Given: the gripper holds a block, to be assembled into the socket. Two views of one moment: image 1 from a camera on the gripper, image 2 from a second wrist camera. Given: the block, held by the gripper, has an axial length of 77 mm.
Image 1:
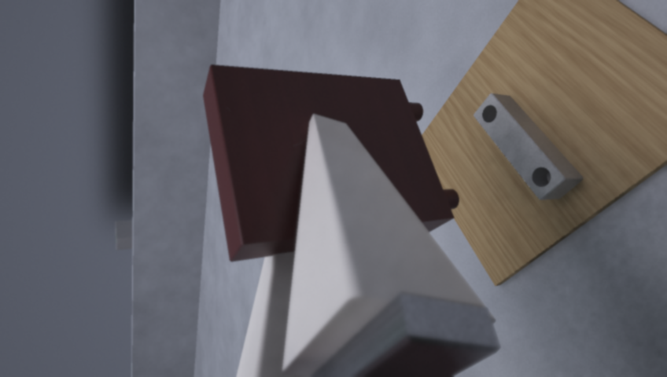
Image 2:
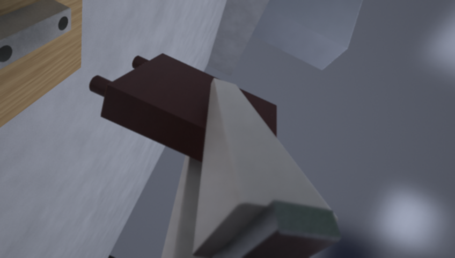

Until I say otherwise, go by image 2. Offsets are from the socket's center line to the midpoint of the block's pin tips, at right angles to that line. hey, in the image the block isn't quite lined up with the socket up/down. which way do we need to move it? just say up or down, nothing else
down

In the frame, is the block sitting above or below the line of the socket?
Above

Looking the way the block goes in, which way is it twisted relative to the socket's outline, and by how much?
Clockwise, 14°

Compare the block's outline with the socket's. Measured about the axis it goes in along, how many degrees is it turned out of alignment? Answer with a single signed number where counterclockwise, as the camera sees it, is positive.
-14 degrees

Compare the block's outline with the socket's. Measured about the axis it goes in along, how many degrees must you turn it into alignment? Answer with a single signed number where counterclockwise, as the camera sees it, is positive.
+14 degrees

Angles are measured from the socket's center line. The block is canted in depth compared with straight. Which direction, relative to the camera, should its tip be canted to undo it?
Toward the camera

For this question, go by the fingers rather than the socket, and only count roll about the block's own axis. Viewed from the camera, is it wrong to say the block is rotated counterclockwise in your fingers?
Yes

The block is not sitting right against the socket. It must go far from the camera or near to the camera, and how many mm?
Far from the camera, by 5 mm.

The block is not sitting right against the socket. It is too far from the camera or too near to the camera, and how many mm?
Too near to the camera, by 5 mm.

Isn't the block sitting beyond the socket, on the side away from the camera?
No
